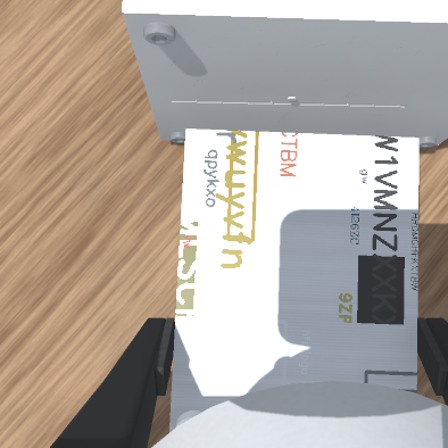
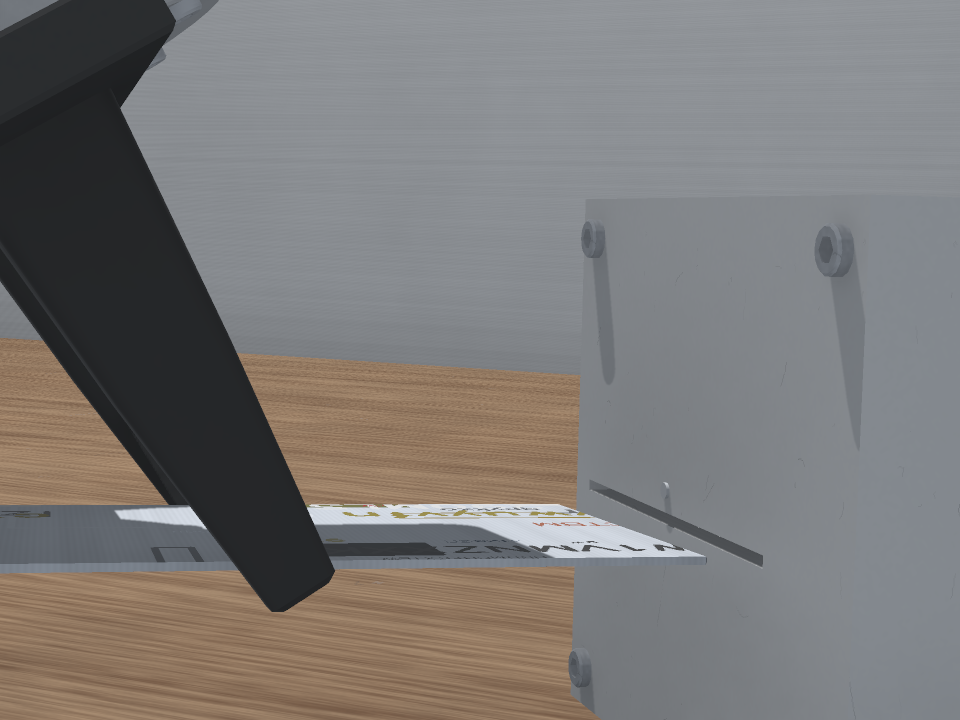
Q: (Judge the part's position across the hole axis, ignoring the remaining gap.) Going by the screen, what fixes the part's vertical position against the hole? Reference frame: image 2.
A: Bring it higher
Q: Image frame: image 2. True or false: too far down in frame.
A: True
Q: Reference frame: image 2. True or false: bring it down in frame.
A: False
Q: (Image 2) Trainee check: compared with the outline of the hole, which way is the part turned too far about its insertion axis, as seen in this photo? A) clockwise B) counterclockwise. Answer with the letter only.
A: B
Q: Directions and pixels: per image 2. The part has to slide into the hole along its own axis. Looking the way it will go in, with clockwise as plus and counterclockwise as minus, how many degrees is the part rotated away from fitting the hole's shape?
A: -4°
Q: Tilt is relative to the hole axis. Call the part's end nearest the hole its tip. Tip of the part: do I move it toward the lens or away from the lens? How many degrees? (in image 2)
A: Away from the lens, 2°
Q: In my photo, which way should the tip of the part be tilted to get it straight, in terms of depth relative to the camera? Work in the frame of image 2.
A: Away from the camera
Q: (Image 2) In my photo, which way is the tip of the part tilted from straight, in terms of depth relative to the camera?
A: Toward the camera
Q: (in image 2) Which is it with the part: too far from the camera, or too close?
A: Too close to the camera, 2.7 mm.
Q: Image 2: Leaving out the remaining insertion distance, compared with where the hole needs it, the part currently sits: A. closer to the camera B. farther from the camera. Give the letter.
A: A
